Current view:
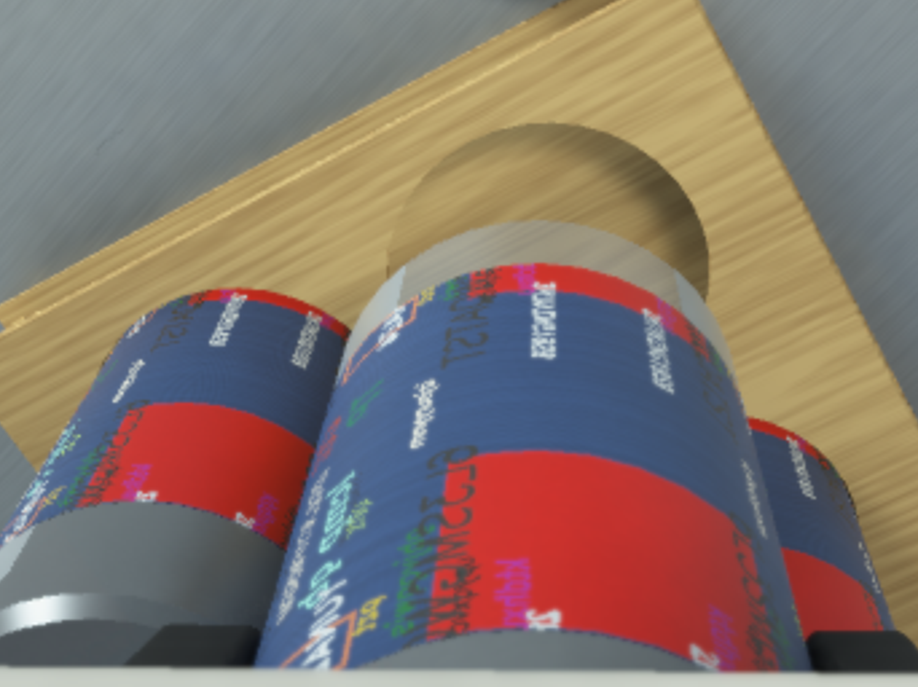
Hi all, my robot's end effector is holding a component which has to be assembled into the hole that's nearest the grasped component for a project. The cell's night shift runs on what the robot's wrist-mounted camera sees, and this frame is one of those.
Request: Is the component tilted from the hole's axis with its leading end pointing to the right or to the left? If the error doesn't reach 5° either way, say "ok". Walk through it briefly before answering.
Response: Leading end at x=537, y=400
50 mm back along its center line: x=534, y=624
If it were straight, that would be at x=534, y=624
The difference has a component of 0.0 px to the right
At about 9.9 px/mm, that's 0.0 / 9.9 = 0.0 mm
Its tail end leans asin(0.0 / 50) = 0° that way
Final answer: ok
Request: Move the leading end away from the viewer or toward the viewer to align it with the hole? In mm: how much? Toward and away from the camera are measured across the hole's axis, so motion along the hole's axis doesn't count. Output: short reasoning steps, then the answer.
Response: Leading end at x=537, y=400, hole at x=548, y=278
Gap along the axis ≈ 53.2 mm
Pushed straight in, it lands at x=539, y=252
Its miss has a component of 25.3 px toward the viewer
Scale that way ≈ 5.71 px/mm
Offset = 25.3 / 5.71 = 4.4 mm
Final answer: 4.4 mm away
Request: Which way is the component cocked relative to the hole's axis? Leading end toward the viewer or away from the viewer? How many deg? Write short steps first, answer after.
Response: Leading end at x=537, y=400
50 mm back along its center line: x=534, y=624
If it were straight, that would be at x=534, y=624
The difference has a component of 0.0 px away from the viewer
At about 8.38 px/mm, that's 0.0 / 8.38 = 0.0 mm
Its tail end leans asin(0.0 / 50) = 0° that way
Final answer: 0°
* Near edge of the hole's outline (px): x=549, y=122
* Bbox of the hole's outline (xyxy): [387, 123, 709, 421]
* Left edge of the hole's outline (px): x=386, y=277
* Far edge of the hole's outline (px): x=547, y=422
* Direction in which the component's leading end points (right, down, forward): [-0.01, -0.36, 0.93]
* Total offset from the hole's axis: 4.7 mm
